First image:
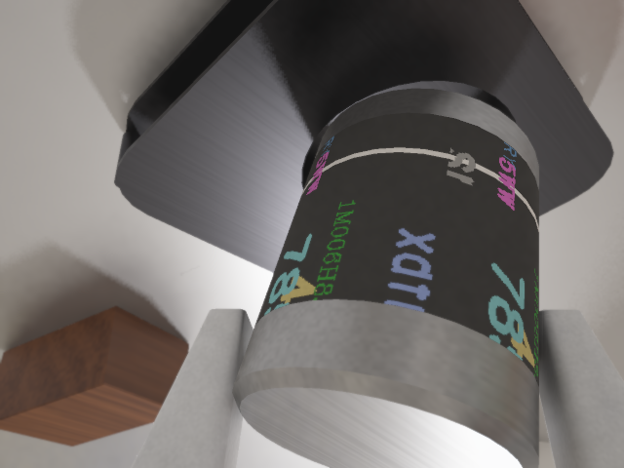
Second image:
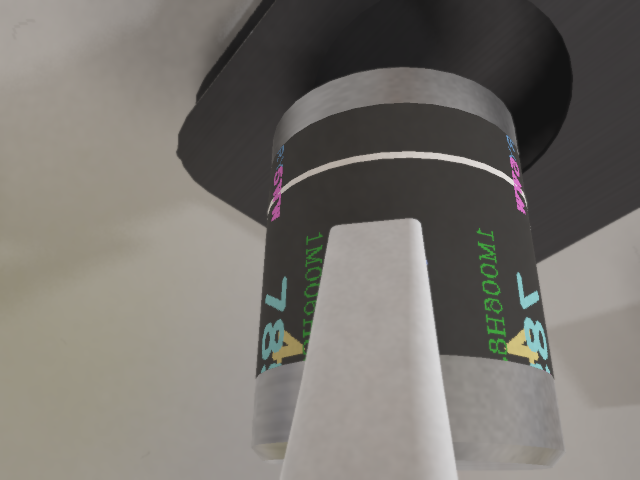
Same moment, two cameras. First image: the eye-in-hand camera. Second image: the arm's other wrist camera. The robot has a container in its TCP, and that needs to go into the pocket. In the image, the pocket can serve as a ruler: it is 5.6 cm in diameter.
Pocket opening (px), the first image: (408, 171)
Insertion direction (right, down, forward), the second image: [0.08, -0.71, 0.70]
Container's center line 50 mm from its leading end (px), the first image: (386, 373)
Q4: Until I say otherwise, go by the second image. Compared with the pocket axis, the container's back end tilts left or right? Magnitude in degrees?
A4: Left, 1°
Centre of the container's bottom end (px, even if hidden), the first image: (423, 171)
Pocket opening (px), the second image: (437, 112)
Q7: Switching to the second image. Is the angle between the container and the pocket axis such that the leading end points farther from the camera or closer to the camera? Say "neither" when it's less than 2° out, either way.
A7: Closer
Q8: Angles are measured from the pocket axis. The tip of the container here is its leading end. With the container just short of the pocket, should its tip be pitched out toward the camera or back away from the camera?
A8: Back away from the camera
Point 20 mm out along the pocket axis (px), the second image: (445, 168)
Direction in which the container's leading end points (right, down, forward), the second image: [0.02, -0.91, 0.42]
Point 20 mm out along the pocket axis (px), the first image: (425, 232)
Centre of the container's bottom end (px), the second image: (390, 143)
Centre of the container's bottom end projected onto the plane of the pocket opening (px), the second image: (389, 116)
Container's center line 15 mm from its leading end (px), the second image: (392, 205)
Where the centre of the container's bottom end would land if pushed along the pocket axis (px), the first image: (413, 141)
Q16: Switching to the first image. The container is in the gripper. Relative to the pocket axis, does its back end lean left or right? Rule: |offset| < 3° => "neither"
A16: Left
